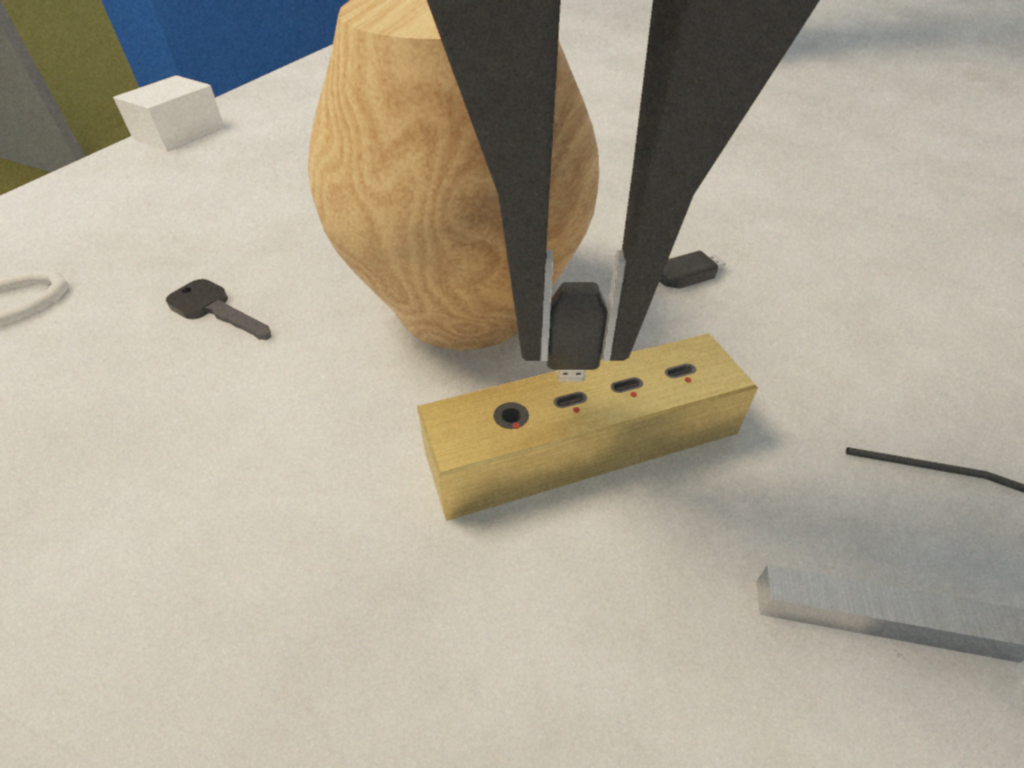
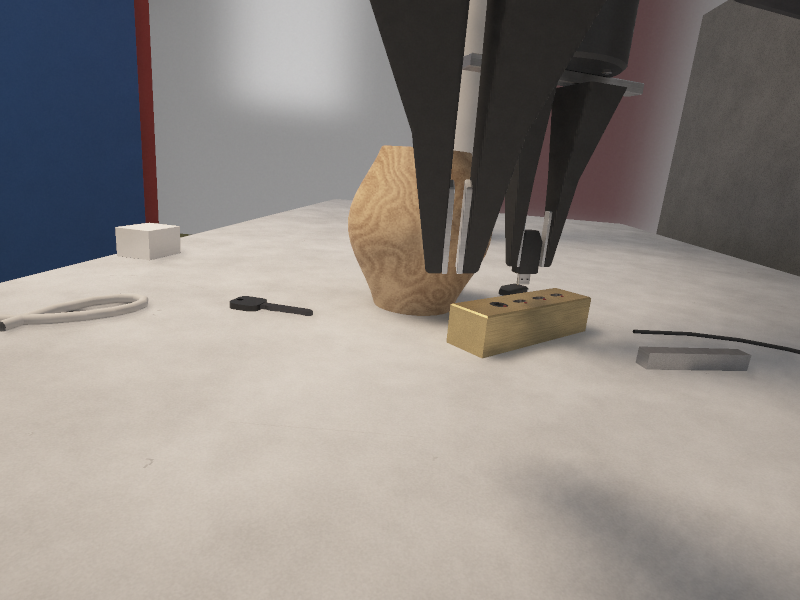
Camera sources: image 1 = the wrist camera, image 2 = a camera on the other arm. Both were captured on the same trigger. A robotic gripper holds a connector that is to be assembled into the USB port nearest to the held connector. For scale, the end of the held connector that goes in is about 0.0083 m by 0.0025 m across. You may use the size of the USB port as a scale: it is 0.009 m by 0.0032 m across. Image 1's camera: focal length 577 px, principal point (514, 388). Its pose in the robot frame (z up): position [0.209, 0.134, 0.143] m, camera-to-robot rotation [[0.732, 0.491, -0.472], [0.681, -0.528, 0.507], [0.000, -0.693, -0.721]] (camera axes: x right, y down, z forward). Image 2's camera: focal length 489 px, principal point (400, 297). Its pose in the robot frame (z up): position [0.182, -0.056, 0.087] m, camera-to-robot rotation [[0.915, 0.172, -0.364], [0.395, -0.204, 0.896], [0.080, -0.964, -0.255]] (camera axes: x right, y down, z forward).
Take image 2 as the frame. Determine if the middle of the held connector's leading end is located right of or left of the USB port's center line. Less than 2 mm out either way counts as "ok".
ok
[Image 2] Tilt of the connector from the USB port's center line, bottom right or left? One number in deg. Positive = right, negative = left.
0
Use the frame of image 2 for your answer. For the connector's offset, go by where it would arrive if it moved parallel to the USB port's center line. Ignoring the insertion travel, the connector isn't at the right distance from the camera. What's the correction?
Move it farther from the camera.
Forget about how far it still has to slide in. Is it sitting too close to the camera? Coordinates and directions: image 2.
Yes
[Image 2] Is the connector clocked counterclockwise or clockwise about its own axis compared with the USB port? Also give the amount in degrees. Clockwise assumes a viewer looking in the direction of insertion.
19° clockwise
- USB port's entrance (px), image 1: (570, 399)
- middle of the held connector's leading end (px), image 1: (570, 379)
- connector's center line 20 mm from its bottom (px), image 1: (576, 324)
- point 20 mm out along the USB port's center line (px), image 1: (575, 350)
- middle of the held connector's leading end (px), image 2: (522, 284)
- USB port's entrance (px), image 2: (519, 301)
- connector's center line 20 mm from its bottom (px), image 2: (527, 250)
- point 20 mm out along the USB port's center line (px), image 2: (524, 268)
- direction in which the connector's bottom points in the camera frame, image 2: [-0.08, 0.96, 0.26]
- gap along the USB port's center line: 11 mm
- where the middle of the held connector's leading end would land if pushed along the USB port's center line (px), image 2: (520, 302)
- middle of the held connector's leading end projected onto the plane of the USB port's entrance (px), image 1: (568, 404)
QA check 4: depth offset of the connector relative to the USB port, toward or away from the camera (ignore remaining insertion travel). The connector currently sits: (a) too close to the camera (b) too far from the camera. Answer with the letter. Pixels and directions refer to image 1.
a
